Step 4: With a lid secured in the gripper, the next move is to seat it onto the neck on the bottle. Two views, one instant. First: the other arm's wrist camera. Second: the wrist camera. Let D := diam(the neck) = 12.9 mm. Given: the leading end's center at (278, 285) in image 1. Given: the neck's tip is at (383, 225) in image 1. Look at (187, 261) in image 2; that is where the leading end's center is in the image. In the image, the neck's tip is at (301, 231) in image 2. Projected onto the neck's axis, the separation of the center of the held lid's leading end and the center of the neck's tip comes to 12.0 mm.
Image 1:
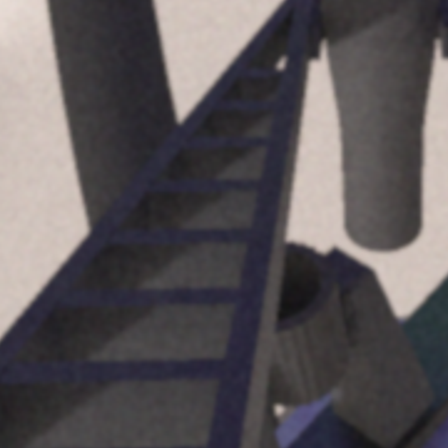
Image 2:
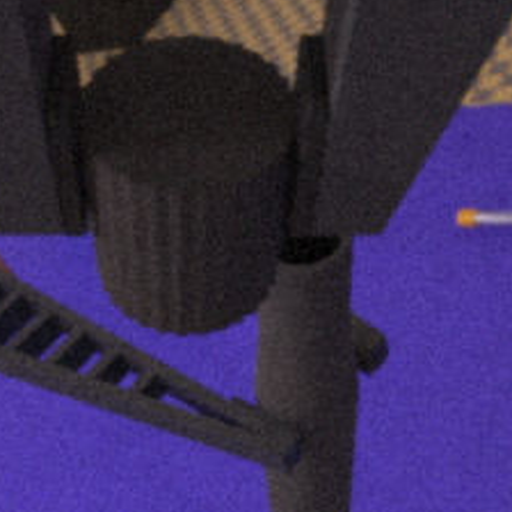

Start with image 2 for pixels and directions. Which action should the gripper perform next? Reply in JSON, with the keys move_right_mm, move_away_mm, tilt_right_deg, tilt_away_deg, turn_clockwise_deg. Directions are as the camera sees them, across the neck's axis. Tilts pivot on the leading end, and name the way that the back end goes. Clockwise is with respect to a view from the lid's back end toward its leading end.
{"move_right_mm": 13.2, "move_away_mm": 11.9, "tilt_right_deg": -7, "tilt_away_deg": 0, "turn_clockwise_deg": 0}
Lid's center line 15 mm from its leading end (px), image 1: (291, 338)
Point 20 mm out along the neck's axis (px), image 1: (384, 310)
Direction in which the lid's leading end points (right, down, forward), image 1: [-0.09, -0.78, -0.62]
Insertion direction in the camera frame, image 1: [0.00, -0.84, -0.55]
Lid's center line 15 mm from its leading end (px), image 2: (187, 161)
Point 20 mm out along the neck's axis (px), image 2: (297, 109)
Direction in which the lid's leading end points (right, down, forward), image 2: [0.00, 0.49, 0.87]
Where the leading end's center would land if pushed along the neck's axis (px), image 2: (200, 323)
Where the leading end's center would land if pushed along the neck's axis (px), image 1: (273, 232)
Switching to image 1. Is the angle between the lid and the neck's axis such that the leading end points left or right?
Left
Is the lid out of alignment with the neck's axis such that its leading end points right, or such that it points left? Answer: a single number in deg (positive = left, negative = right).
5.5
